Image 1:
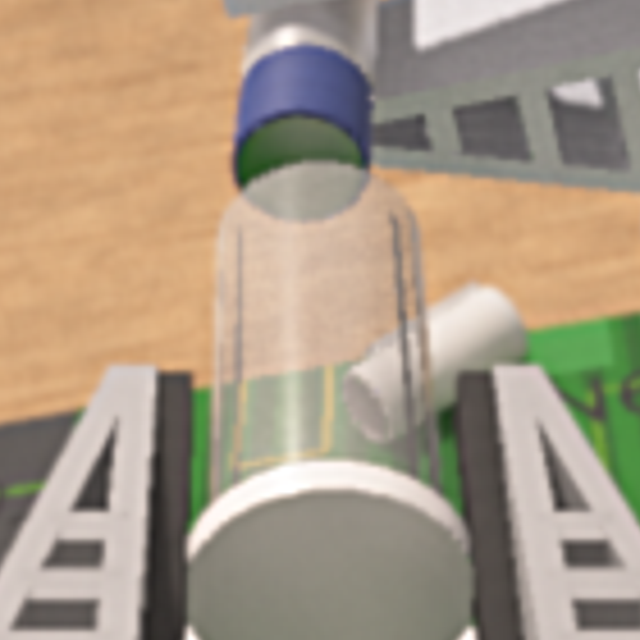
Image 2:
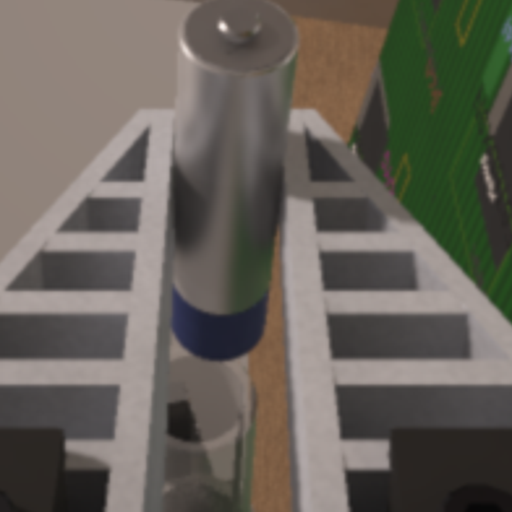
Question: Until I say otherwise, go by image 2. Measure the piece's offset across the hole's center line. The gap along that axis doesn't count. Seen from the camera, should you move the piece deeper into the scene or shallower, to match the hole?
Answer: Shallower
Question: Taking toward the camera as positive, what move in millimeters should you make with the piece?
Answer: 1.7 mm
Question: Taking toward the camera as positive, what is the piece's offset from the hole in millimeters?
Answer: -1.7 mm
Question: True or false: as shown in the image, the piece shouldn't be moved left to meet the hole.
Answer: False
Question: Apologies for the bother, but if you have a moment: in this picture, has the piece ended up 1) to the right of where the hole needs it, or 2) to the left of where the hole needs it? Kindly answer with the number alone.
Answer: 1
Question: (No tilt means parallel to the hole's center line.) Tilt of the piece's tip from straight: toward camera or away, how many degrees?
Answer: Away, 3°
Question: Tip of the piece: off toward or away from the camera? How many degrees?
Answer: Away, 3°
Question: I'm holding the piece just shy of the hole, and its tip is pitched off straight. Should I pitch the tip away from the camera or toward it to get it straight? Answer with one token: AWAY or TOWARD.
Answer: TOWARD
